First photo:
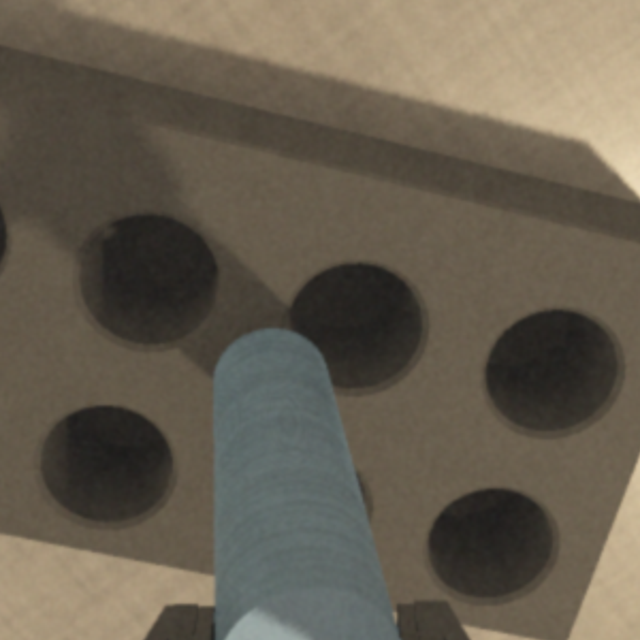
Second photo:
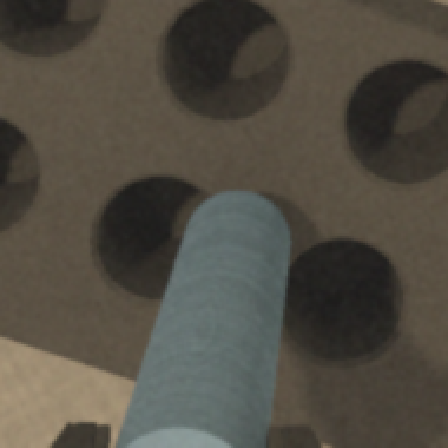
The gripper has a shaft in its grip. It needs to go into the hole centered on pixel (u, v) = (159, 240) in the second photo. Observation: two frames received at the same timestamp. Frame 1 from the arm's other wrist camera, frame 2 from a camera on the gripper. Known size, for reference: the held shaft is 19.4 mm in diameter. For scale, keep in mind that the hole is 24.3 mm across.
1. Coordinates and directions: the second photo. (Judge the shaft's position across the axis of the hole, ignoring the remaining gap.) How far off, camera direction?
6.6 mm too close to the camera.
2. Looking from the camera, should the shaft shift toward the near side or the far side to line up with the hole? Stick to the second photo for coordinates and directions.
Far side
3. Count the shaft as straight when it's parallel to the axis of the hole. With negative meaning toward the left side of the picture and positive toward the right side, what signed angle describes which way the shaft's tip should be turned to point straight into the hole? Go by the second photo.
-3°
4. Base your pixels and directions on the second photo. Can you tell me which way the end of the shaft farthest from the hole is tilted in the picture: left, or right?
Left
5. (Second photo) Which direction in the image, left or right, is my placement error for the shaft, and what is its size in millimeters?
Right, 14.5 mm
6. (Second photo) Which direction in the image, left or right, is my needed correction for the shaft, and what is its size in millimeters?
Left, 14.5 mm
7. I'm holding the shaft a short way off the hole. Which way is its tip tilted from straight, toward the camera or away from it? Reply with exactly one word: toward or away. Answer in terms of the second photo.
toward
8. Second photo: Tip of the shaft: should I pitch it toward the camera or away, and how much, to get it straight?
Away, 2°
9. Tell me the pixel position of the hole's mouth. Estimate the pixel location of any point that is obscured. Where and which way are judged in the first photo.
(355, 329)
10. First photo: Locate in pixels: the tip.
(271, 382)
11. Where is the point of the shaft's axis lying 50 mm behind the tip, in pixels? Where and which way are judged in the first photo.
(295, 563)
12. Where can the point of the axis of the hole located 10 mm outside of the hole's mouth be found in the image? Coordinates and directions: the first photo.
(360, 353)
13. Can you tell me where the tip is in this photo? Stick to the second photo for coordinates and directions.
(237, 241)
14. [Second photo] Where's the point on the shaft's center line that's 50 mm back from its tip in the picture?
(200, 411)
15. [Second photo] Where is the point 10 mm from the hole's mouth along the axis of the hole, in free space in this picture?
(152, 265)
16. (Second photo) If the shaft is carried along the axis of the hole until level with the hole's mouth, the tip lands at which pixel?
(240, 220)
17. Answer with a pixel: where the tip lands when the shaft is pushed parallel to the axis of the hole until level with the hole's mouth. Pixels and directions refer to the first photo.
(270, 358)
